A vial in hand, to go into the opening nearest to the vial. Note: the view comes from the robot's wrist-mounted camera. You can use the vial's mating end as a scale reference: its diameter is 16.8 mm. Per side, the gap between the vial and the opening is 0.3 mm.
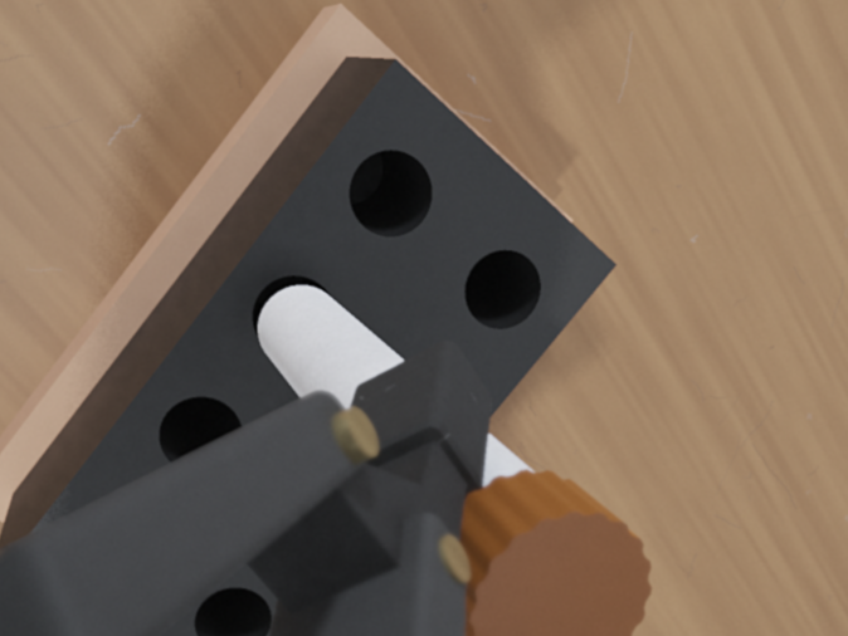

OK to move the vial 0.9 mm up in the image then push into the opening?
Not yet. That move goes the wrong way. Tilt the vial's back end 6 degrees left, pivoting on its tip. Move the vial 0.9 mm down in the image. Then guide it straight in.
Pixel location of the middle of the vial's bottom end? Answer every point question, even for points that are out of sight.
(299, 326)
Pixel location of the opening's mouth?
(294, 317)
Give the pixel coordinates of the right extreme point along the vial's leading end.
(336, 323)
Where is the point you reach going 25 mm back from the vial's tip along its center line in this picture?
(332, 361)
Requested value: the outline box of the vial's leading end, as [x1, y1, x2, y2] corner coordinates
[261, 288, 336, 363]
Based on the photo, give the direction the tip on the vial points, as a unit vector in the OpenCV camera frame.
[-0.36, -0.37, 0.86]
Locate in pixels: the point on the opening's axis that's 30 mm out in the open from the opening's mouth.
(314, 354)
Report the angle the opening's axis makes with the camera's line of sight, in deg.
15
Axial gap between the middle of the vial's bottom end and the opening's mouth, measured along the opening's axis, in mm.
Can't tell exactly from nearly end-on: roughly 0 to 17 mm. A look from the side would help.
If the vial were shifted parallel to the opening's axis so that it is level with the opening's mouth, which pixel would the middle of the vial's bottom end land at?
(291, 313)
